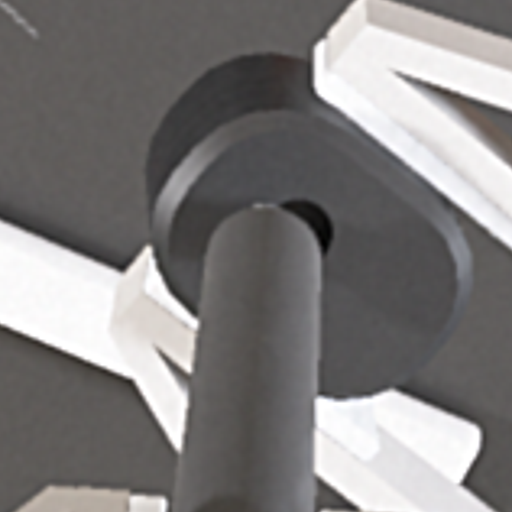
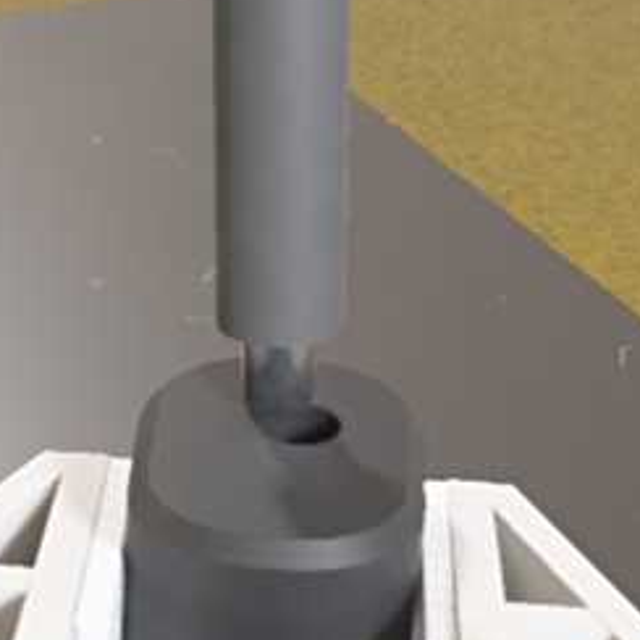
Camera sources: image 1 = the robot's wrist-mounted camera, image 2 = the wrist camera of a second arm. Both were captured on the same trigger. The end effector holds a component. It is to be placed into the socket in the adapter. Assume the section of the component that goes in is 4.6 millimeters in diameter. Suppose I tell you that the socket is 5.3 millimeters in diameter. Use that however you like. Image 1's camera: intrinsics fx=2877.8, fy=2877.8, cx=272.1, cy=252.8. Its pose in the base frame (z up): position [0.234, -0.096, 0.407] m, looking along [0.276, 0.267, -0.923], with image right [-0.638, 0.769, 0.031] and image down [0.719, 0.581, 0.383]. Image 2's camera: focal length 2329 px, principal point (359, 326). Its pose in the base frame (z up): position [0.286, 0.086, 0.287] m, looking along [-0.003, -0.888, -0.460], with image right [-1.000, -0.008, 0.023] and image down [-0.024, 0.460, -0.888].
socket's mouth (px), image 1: (297, 233)
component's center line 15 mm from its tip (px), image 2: (280, 175)
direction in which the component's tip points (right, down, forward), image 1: [0.03, -0.35, 0.94]
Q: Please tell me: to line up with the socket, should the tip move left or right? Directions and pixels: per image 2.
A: right
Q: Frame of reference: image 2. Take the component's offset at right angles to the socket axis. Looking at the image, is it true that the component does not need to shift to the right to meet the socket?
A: No
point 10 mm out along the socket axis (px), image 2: (311, 279)
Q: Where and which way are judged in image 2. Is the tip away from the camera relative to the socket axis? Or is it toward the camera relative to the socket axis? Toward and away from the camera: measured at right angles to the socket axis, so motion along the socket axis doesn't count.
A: away
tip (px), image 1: (265, 233)
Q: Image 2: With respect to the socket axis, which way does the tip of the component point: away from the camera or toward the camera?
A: toward
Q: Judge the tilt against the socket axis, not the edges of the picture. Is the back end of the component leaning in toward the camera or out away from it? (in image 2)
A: away
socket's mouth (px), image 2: (300, 423)
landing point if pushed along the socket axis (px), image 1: (265, 231)
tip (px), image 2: (280, 402)
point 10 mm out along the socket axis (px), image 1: (308, 281)
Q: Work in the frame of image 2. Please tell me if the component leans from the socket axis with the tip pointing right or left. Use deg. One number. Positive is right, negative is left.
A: +4
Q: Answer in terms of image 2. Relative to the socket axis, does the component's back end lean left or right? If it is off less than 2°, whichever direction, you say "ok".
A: left
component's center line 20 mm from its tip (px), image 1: (257, 337)
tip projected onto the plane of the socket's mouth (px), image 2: (279, 407)
